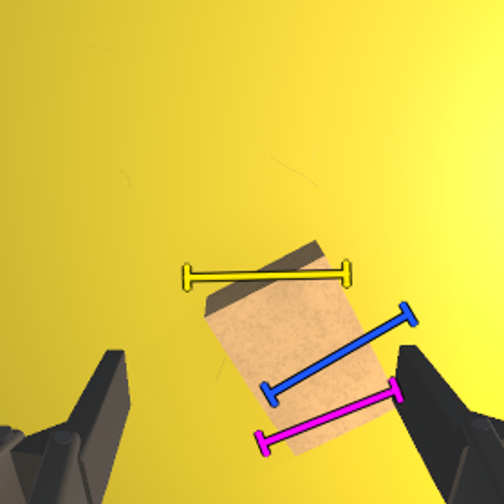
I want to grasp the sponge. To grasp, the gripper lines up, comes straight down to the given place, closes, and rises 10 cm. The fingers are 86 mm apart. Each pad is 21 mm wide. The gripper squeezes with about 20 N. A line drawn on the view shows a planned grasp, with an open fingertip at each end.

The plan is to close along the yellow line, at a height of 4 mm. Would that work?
No.
